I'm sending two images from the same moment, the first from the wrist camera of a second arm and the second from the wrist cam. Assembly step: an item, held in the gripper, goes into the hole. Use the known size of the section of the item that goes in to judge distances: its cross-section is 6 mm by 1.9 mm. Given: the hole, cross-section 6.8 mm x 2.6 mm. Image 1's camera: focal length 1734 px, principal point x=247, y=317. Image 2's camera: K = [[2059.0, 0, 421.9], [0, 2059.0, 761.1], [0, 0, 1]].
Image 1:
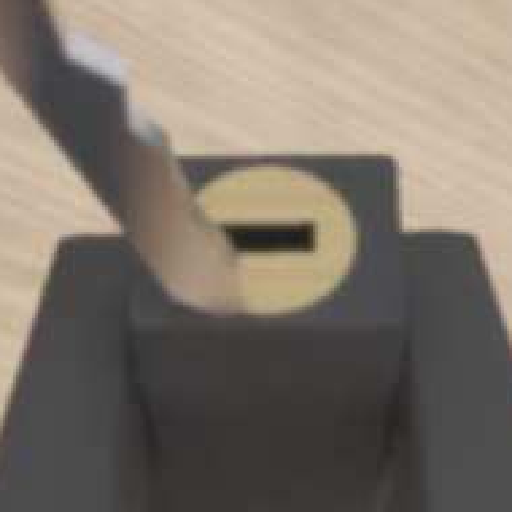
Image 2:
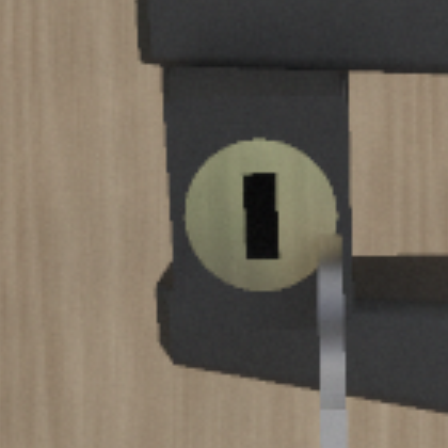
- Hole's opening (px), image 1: x=267, y=238
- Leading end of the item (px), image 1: x=234, y=301
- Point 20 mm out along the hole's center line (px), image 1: x=265, y=46
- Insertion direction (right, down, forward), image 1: [0.01, 0.52, 0.85]
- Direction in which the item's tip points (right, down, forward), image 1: [0.37, 0.51, 0.77]
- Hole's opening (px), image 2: x=261, y=216
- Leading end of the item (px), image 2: x=329, y=244
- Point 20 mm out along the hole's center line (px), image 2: x=264, y=292
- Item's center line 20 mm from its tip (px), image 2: x=333, y=411
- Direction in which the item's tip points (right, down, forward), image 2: [-0.04, -0.77, 0.63]
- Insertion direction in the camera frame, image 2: [-0.08, -0.50, 0.86]
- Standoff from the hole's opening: 0.5 mm
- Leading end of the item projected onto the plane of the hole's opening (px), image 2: x=329, y=242
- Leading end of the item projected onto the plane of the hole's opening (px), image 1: x=234, y=305
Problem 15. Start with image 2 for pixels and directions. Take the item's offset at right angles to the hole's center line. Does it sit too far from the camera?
Yes.
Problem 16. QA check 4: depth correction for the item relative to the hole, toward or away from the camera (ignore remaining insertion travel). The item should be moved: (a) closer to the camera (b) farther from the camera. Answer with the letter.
a
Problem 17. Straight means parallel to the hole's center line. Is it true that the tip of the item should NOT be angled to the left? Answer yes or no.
no
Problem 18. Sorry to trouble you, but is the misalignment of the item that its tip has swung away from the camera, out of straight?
No
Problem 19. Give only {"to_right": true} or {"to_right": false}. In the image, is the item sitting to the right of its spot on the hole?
{"to_right": true}
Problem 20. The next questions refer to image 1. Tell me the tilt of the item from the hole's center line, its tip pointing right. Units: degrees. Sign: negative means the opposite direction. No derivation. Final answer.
+21
